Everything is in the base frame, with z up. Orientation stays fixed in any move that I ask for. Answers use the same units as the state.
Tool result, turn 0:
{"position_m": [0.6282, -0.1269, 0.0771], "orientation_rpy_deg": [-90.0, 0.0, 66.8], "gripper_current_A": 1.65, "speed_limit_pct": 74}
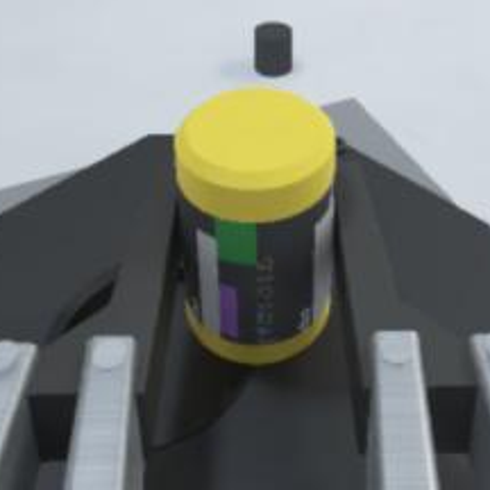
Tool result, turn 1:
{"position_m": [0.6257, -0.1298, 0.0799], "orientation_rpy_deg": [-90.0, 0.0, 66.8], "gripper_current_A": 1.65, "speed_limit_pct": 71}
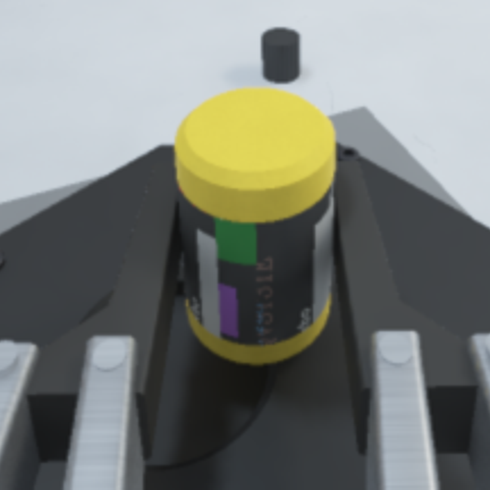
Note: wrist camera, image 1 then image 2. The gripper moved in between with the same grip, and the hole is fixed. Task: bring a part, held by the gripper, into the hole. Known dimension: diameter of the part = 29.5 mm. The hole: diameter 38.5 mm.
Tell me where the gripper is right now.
[0.6257, -0.1298, 0.0799]

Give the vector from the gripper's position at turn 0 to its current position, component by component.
[-0.0025, -0.0029, 0.0028]
